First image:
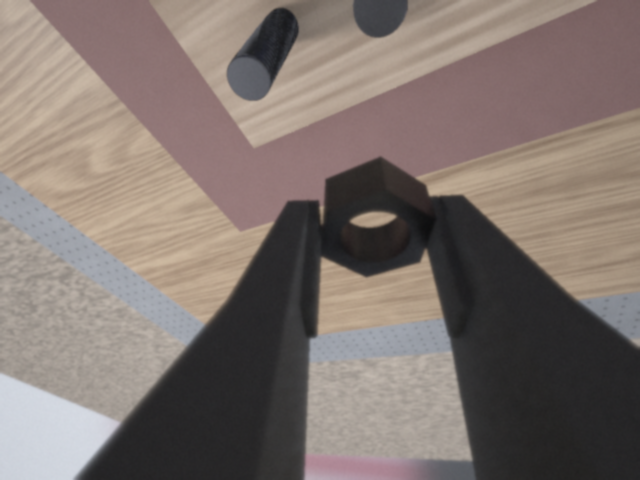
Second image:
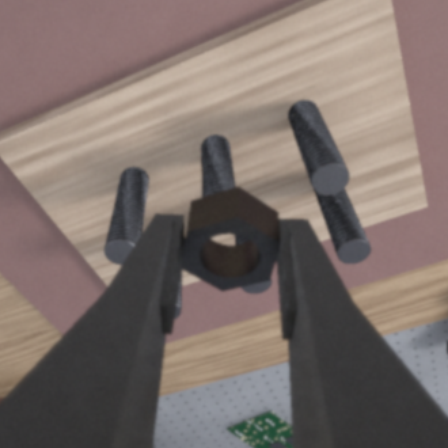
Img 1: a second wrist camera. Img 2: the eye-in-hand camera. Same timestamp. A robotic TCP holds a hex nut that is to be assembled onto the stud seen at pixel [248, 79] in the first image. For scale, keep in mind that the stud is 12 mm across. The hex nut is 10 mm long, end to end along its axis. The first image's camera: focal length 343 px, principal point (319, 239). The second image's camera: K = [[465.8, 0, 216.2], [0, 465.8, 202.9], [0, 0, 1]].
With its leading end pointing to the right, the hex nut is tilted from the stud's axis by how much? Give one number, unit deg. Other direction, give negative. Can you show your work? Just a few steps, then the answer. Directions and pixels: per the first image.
Leading end at (371, 203)
10 mm back along its center line: (374, 238)
If it were straight, that would be at (369, 239)
The difference has a component of 3.8 px to the right
At about 5.35 px/mm, that's 3.8 / 5.35 = 0.7 mm
Its tail end leans asin(0.7 / 10) = 4° that way, so its leading end points to the left
Answer: -4
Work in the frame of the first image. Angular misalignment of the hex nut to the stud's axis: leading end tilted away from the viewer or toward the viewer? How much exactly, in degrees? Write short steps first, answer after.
Leading end at (371, 203)
10 mm back along its center line: (374, 238)
If it were straight, that would be at (369, 239)
The difference has a component of 2.6 px toward the viewer
At about 4.11 px/mm, that's 2.6 / 4.11 = 0.6 mm
Its tail end leans asin(0.6 / 10) = 3° that way, so its leading end points away from the viewer
Answer: 3 degrees away
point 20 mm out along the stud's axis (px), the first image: (223, 117)
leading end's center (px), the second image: (231, 224)
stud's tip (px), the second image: (330, 180)
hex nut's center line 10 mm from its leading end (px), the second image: (229, 256)
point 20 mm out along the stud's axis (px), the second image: (348, 222)
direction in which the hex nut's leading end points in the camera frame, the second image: [0.05, -0.63, 0.78]
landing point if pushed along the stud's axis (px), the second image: (223, 147)
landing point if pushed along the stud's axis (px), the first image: (374, 121)
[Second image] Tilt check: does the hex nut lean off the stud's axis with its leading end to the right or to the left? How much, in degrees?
5 degrees right
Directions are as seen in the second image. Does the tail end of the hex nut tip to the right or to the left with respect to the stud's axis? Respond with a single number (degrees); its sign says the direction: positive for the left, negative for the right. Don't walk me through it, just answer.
+5
